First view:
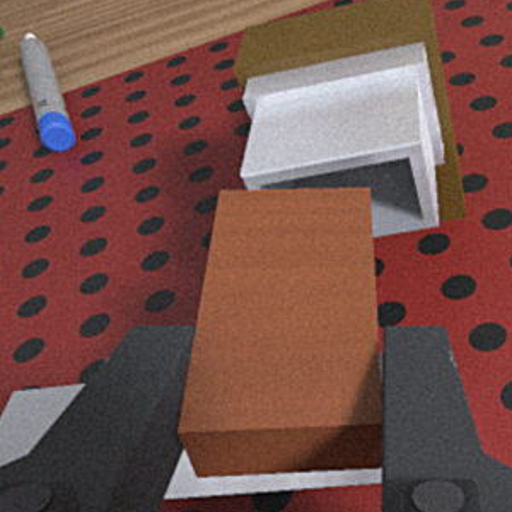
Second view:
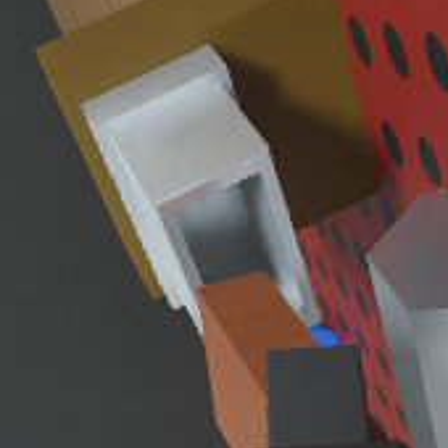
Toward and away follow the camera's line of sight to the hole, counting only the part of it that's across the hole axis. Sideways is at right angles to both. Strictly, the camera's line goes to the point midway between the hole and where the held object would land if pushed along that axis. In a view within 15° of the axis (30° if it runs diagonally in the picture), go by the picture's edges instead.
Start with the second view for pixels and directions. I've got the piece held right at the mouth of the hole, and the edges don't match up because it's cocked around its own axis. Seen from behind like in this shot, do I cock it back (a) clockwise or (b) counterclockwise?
b
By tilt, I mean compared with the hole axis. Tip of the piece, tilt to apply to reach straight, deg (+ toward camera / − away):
2°
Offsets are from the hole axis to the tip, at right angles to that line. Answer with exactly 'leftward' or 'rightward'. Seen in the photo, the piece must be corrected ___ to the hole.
rightward
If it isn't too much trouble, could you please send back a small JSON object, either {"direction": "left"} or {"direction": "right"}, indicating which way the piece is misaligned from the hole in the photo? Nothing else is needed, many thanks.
{"direction": "left"}
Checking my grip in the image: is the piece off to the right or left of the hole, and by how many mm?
Left, 7 mm
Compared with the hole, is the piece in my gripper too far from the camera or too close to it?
It's too far from the camera.
